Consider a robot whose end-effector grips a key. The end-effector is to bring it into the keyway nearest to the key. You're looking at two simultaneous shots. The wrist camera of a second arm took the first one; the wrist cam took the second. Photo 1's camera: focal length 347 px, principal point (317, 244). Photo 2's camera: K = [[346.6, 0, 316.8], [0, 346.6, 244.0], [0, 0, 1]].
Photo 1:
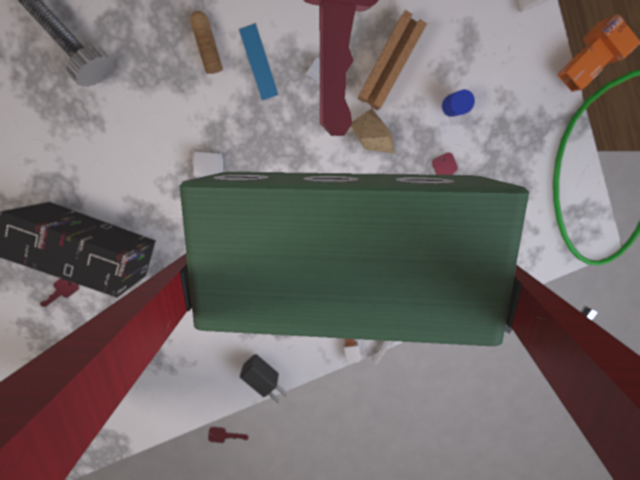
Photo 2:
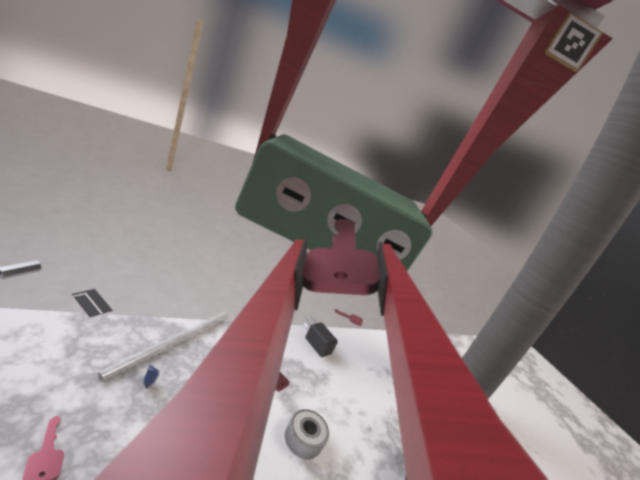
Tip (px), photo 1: (337, 136)
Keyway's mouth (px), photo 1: (330, 178)
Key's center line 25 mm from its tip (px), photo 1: (338, 25)
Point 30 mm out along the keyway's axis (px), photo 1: (333, 55)
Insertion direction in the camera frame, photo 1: [-0.01, 0.96, 0.28]
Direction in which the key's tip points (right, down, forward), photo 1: [0.01, 0.97, 0.25]
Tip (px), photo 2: (343, 222)
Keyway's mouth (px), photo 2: (344, 220)
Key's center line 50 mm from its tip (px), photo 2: (340, 286)
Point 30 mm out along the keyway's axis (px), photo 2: (343, 247)
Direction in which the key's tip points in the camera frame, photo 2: [0.09, -0.41, 0.91]
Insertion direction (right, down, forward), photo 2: [0.09, -0.38, 0.92]
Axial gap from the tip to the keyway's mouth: 11.0 mm
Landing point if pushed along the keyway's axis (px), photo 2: (343, 214)
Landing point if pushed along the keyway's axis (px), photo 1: (336, 179)
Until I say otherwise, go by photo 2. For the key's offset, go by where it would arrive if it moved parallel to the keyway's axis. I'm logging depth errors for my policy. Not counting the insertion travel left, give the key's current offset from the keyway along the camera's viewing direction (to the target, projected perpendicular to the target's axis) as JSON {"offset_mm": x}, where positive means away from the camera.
{"offset_mm": -3.0}
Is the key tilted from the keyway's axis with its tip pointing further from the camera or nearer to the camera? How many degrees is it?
Nearer, 2.1 degrees
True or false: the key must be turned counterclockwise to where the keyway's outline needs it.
False
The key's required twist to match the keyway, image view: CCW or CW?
CW
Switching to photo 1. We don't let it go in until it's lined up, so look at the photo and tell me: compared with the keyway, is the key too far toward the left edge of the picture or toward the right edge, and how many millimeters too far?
Toward the right edge, 1.6 mm
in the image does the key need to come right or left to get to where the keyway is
left
